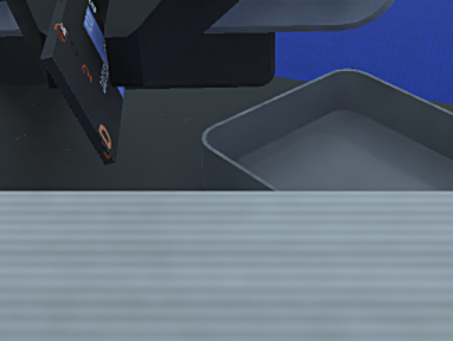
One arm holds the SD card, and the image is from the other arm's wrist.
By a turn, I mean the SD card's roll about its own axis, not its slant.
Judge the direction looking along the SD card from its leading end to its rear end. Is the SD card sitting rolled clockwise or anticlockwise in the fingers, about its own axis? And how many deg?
anticlockwise, 18 degrees
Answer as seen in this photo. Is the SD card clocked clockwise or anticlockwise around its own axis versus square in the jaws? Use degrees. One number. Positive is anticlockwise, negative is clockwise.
18
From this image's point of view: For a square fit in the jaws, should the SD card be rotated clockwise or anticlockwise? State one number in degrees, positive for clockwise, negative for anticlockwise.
18
